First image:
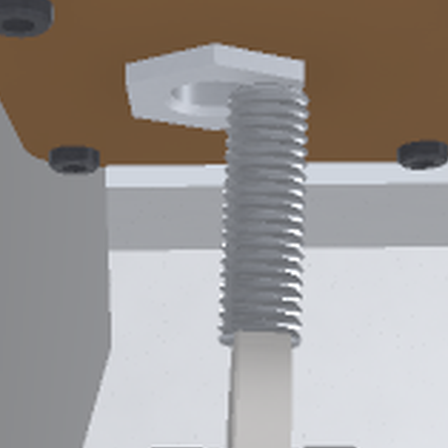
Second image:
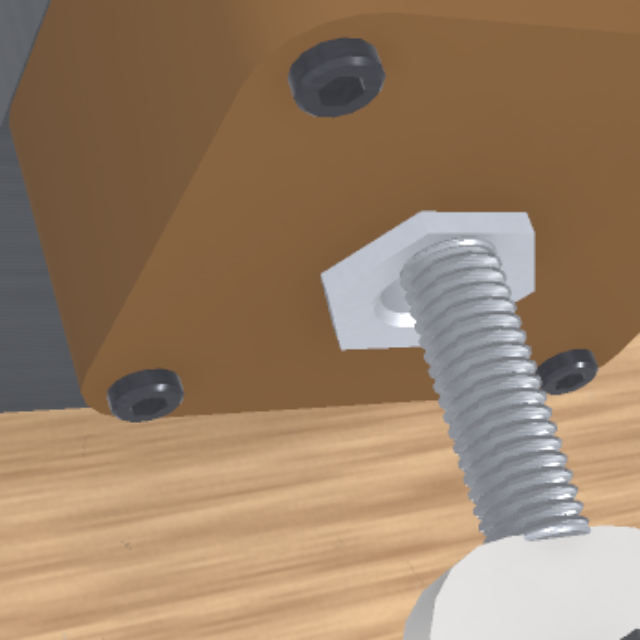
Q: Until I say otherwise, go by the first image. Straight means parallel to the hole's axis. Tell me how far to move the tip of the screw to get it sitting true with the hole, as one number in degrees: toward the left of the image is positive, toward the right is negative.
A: 3°
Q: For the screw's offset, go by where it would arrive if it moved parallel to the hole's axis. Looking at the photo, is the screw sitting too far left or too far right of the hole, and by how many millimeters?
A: Too far right, 5.1 mm
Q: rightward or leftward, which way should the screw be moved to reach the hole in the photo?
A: leftward
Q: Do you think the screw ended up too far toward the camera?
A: Yes
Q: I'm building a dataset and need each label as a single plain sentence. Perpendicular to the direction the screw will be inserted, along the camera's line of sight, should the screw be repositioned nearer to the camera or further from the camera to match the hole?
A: It should be repositioned further from the camera.
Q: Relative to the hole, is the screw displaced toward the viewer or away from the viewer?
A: Toward the viewer
